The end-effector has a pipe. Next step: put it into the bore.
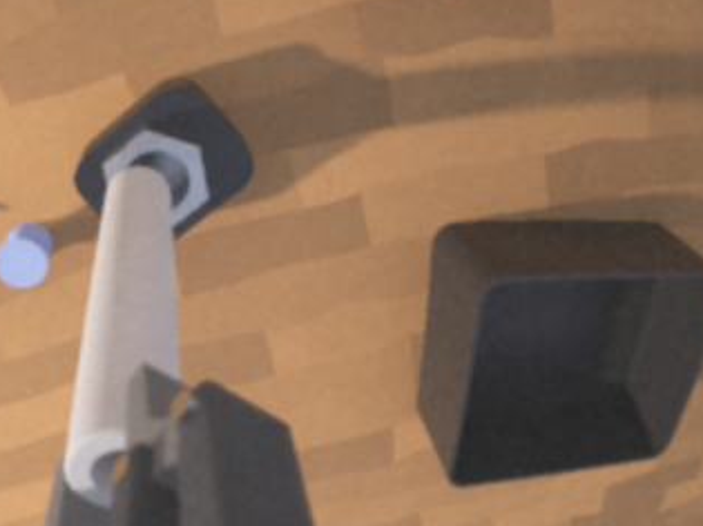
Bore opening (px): (156, 182)
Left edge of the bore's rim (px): (123, 179)
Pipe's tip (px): (138, 195)
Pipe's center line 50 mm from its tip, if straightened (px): (132, 252)
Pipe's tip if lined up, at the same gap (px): (156, 183)

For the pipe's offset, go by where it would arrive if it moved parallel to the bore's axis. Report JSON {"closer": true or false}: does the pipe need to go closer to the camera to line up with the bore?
{"closer": true}

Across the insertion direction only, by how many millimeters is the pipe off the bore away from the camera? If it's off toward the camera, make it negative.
+5.0 mm
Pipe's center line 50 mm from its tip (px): (134, 259)
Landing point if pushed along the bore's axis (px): (138, 193)

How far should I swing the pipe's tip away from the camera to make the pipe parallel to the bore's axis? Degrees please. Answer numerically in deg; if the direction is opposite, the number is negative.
2

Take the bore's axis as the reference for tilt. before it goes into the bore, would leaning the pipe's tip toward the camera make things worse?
yes

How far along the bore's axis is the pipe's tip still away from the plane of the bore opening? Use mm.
Can't tell exactly from this far: about 0 to 17 mm. A closer look would help.

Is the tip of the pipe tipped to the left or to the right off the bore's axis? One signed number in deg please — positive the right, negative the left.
-1
